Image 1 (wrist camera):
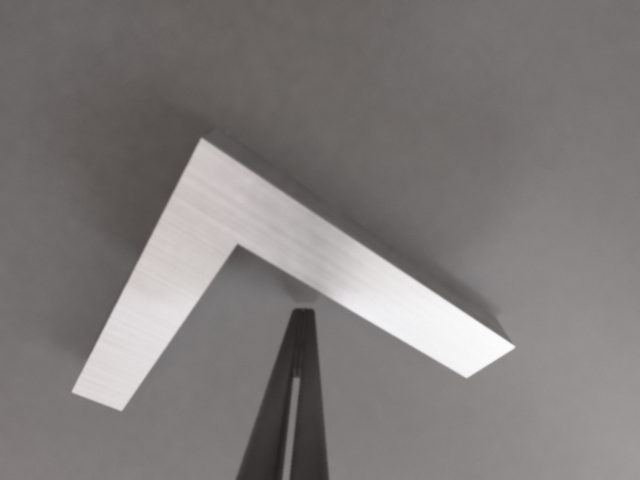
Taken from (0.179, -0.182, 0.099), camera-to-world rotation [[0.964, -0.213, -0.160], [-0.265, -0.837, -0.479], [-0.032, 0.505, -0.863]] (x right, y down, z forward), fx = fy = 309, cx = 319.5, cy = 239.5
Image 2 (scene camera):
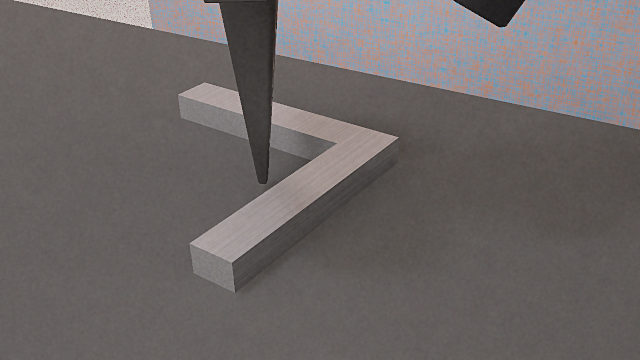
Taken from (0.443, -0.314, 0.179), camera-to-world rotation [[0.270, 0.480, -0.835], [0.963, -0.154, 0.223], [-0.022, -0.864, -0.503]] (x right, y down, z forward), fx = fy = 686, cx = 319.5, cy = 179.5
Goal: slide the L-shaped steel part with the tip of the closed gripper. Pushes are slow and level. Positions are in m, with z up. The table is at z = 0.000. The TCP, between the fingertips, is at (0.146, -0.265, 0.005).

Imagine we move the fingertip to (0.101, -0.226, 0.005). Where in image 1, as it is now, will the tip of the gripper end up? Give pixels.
(157, 257)

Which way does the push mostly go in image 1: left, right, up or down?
left

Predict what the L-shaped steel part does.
It slides along with almost no turn.
